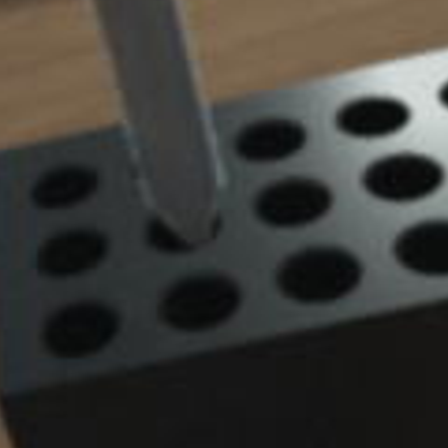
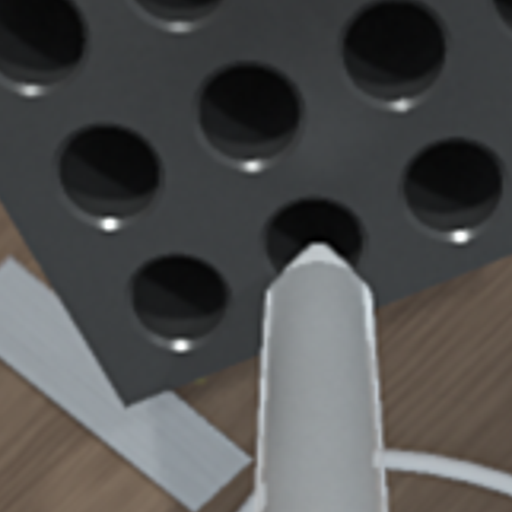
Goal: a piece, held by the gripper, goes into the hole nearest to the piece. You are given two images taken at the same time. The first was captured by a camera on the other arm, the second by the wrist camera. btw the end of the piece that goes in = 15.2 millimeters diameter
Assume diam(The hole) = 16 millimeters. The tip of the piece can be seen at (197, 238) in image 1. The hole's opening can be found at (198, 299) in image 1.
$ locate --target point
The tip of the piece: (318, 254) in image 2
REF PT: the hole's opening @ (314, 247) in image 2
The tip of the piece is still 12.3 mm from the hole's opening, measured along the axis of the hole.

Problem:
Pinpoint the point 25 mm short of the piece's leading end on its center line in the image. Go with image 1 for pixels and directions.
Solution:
(173, 146)
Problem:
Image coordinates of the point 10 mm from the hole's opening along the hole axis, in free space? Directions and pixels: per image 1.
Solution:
(189, 262)
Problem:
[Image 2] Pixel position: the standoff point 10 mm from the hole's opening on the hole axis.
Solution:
(313, 274)
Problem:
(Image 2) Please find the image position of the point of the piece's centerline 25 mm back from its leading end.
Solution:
(319, 353)
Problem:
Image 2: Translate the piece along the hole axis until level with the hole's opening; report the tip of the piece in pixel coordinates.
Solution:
(318, 222)
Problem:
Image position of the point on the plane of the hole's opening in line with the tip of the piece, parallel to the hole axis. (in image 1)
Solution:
(207, 285)
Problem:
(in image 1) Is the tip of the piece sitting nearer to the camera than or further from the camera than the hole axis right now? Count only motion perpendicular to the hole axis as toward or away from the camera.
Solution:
Further
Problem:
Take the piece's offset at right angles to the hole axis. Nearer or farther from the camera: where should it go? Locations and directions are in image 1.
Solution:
nearer
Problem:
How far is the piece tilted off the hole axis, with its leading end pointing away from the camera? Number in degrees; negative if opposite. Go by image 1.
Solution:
7
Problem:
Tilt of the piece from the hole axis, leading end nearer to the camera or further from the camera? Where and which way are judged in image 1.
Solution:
Further
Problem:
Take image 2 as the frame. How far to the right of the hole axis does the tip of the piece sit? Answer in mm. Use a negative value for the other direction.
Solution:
0.7
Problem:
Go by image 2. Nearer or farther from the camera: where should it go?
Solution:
farther
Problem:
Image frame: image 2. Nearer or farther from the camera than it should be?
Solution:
nearer
